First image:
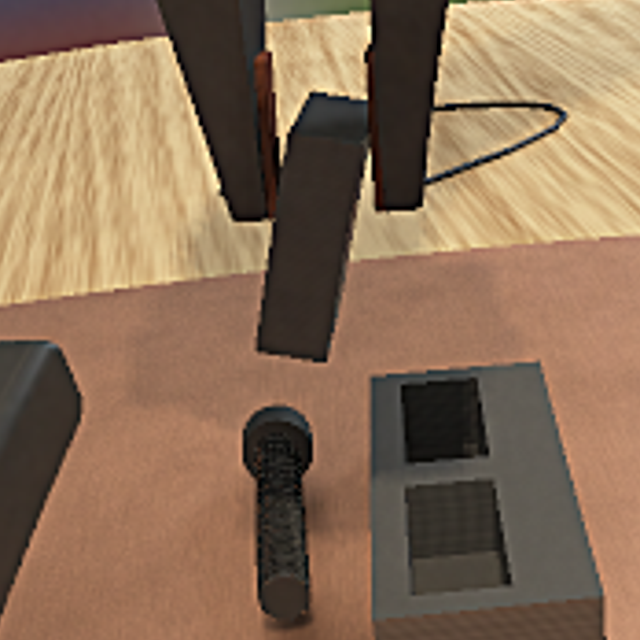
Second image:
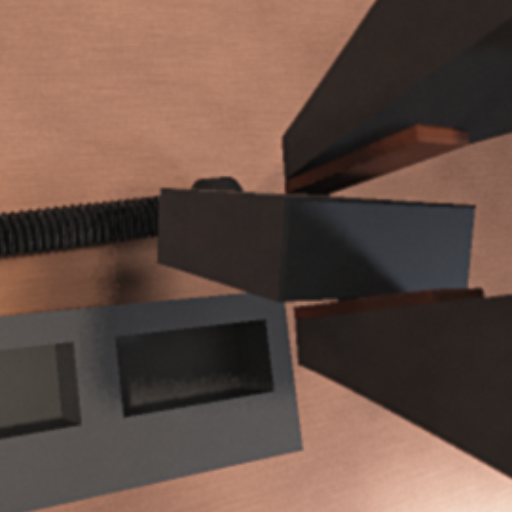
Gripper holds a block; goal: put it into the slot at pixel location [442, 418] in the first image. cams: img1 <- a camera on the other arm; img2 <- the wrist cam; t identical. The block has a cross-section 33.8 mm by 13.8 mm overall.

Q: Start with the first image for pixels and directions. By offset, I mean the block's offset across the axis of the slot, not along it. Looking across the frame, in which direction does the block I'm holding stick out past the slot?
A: To the left.

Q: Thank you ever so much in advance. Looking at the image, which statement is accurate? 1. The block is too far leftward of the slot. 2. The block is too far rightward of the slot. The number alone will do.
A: 1

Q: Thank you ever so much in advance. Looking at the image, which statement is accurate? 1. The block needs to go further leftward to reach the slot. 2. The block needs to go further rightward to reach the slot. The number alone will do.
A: 2

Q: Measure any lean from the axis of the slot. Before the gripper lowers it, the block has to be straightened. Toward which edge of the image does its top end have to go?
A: Left

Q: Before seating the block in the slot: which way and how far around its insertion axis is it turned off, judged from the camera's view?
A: clockwise 3°
